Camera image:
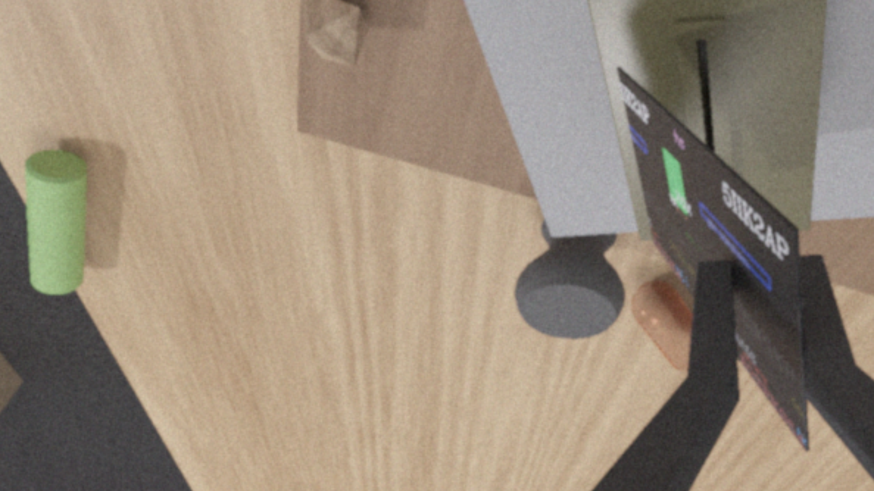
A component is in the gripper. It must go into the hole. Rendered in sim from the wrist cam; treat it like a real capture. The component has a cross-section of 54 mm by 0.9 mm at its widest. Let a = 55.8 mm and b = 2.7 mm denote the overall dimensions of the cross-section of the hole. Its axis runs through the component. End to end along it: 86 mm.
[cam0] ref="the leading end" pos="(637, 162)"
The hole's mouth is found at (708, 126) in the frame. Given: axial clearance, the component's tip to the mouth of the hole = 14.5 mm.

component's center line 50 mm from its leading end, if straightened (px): (628, 313)
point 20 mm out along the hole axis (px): (710, 173)
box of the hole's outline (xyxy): [695, 39, 718, 195]
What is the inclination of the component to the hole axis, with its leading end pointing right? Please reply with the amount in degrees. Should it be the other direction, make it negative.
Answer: -22
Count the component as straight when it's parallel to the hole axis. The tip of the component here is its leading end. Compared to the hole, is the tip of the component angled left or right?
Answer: Left.
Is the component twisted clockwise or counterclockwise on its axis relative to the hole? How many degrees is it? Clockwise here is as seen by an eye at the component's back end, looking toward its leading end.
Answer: 0°
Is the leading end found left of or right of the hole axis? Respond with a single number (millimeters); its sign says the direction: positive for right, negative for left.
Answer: -19.5
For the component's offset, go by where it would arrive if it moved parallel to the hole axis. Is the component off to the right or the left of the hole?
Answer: It's off to the left.
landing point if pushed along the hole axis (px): (640, 128)
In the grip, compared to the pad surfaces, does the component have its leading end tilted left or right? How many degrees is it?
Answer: left, 24°
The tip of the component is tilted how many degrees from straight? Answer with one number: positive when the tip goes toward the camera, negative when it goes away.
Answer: -17°
